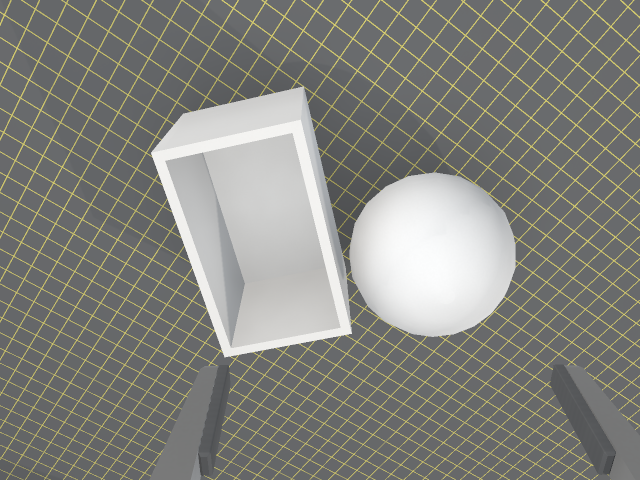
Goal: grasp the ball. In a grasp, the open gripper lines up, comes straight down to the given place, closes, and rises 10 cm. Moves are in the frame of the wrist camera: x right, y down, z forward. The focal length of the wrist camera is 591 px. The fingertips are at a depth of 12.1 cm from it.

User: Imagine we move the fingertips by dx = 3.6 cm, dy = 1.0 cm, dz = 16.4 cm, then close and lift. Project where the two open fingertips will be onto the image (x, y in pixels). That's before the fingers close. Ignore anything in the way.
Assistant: (356, 318) and (493, 318)

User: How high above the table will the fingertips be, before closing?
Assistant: 2.4 cm

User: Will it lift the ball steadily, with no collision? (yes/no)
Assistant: no

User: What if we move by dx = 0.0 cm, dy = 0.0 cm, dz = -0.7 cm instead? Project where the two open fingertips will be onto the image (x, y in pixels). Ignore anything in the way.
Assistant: (224, 382) and (565, 382)

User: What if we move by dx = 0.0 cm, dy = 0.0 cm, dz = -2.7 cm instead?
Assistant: (207, 412) and (620, 412)

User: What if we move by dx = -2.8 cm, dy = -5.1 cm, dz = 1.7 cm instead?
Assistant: (120, 139) and (401, 139)

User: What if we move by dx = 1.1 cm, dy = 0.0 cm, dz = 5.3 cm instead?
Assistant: (293, 333) and (516, 332)

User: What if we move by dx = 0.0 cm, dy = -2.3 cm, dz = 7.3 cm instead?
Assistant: (264, 253) and (464, 253)

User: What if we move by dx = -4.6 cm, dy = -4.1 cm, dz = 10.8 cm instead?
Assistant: (152, 205) and (322, 205)
